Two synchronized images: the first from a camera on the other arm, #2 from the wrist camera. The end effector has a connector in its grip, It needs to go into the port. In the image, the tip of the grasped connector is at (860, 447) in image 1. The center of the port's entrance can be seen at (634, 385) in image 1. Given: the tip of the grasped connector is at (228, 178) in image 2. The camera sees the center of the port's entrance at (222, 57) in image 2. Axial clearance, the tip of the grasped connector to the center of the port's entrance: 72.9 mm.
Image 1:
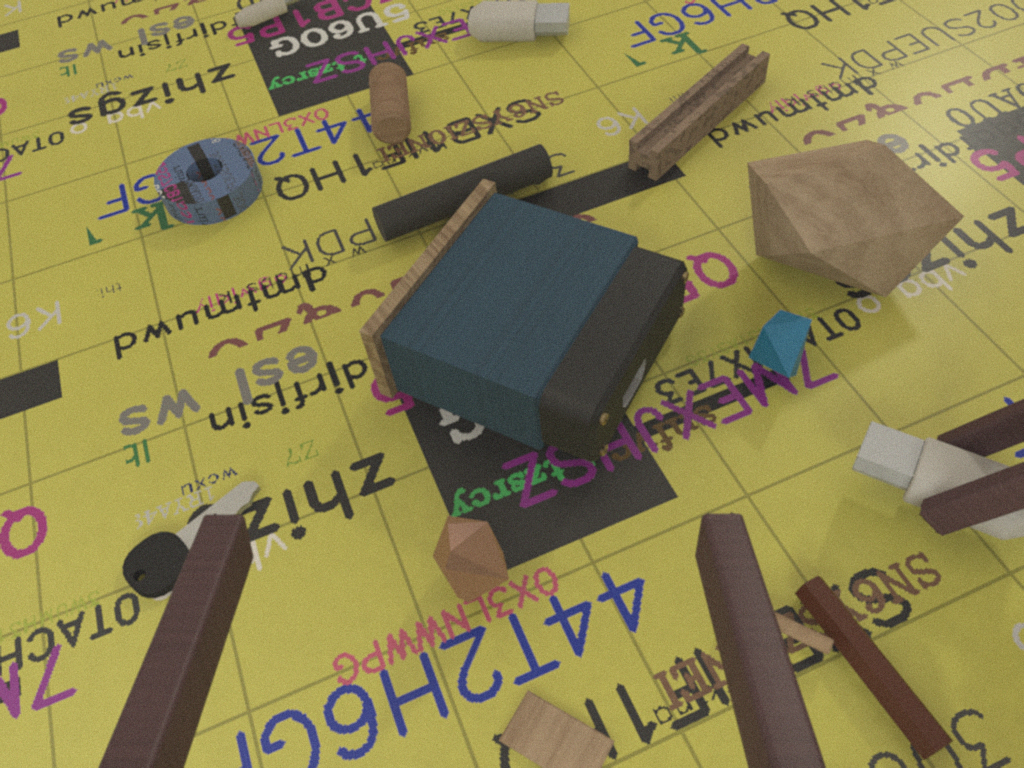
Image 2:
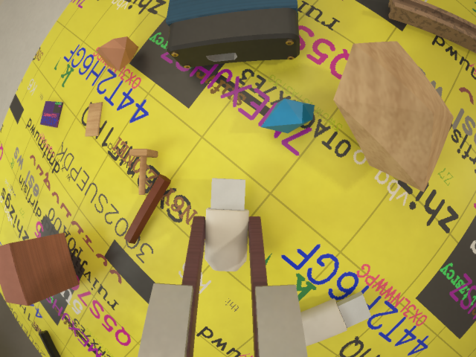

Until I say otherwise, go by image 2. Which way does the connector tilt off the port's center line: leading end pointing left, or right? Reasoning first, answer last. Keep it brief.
Leading end at (228, 178)
50 mm back along its center line: (225, 268)
If it were straight, that would be at (227, 268)
The difference has a component of 2.5 px left
At about 1.79 px/mm, that's 2.5 / 1.79 = 1.4 mm
Its back end leans asin(1.4 / 50) = 2° that way, so its leading end points right
Answer: right
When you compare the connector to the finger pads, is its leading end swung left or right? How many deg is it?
3° right
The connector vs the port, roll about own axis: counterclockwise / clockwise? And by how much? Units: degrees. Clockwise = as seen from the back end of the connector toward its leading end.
13° clockwise
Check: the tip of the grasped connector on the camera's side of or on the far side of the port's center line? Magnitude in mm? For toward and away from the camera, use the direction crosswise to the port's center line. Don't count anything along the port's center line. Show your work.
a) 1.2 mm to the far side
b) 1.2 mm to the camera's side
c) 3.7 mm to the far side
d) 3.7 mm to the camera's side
Image 2: leading end at (228, 178), port at (222, 57)
Image 1: leading end at (860, 447), port at (634, 385)
Let g be the gap along the axis, d the offset away from image 2's camera, and s the offset to the right in image 2
s ≈ 5.6 mm
In image 2 it looks 62.8 mm out along the axis: 0.89 g + 0.46 d - 0.01 s = 62.8
In image 1 it looks -6.4 mm across the axis (down is positive): 0.77 d - 0.63 s = -6.4
Solving: g = 72.6 mm, d = -3.7 mm
Answer: d
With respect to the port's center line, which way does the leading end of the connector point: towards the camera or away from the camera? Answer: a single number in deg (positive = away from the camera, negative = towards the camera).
1
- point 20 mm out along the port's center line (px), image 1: (690, 406)
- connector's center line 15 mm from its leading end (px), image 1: (910, 466)
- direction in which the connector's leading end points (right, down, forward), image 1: [-0.86, -0.35, 0.37]
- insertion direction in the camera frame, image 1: [-0.87, -0.35, 0.34]
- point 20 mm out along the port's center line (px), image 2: (221, 87)
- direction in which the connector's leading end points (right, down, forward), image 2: [0.04, -1.00, 0.02]
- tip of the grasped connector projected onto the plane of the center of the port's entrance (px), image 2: (231, 55)
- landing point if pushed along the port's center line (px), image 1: (642, 367)
